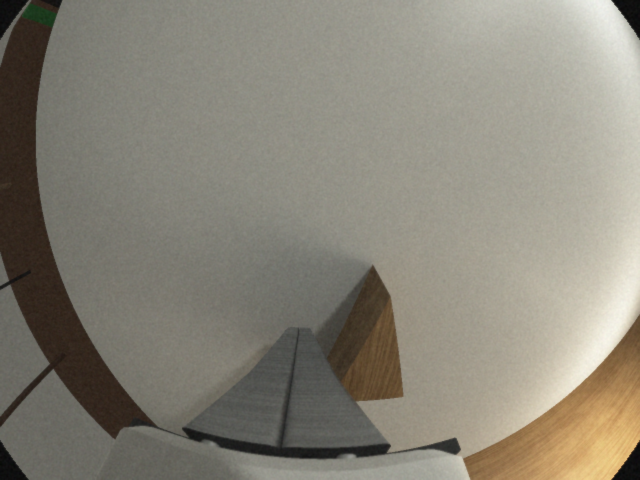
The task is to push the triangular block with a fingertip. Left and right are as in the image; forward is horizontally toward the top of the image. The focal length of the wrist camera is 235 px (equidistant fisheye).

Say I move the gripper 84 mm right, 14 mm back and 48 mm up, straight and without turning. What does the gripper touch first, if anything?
The triangular block

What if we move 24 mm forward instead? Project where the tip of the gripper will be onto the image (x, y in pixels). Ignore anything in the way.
(297, 291)

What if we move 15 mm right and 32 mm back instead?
(327, 370)

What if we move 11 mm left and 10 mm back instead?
(280, 344)

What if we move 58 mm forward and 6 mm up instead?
(293, 224)
